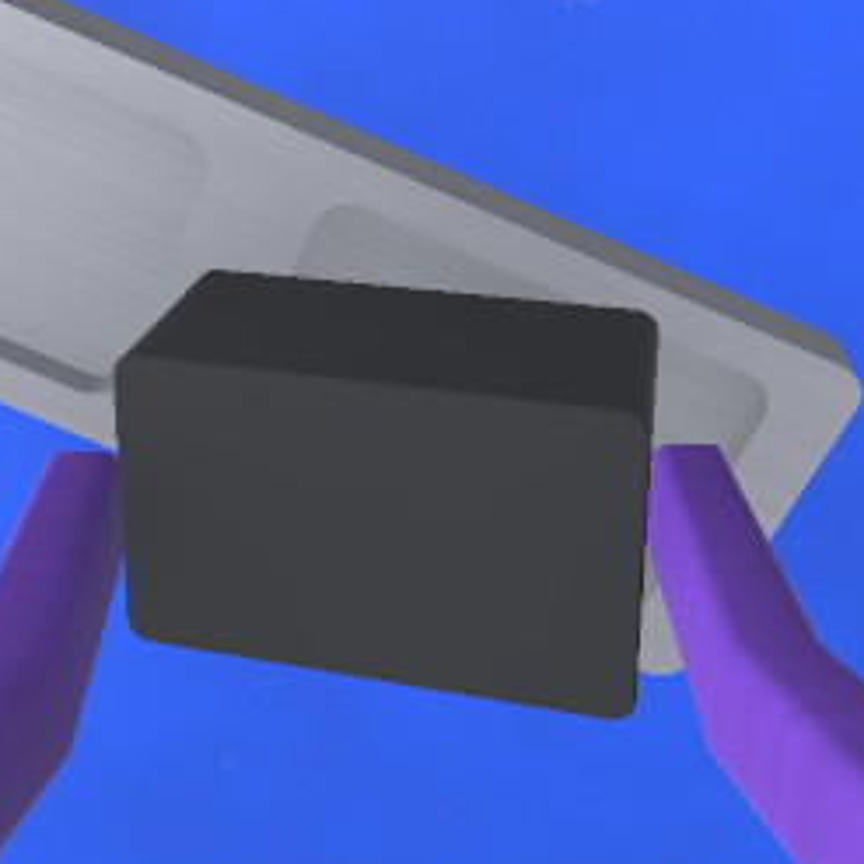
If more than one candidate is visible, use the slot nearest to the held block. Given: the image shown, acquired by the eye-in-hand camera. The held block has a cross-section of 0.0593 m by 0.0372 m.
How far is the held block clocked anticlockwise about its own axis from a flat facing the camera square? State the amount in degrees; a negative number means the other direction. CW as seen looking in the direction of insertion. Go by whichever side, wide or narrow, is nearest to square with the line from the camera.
20.2

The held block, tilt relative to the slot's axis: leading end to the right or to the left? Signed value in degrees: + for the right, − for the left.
8.6

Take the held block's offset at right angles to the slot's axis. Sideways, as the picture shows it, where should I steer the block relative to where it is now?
Further right

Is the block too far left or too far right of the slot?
left

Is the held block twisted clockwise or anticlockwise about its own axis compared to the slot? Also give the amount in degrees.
Anticlockwise, 23.8°

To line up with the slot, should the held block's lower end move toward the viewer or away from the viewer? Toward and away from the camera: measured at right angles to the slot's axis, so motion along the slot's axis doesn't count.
Away

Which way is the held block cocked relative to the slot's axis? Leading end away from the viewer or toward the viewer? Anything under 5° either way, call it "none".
none

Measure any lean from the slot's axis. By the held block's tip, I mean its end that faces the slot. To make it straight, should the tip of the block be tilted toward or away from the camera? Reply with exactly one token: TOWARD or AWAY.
TOWARD

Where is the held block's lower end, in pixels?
(418, 421)

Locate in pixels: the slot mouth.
(488, 419)

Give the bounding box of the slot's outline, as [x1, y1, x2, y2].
[211, 191, 783, 624]

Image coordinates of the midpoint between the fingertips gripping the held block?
(385, 501)

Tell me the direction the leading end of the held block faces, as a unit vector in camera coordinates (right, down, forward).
[0.24, -0.25, 0.94]

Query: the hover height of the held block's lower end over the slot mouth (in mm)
5.6 mm

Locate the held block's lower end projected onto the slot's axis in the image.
(487, 442)

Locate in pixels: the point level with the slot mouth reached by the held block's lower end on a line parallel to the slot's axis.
(420, 398)

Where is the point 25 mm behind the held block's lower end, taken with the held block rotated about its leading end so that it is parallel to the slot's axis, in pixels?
(404, 546)
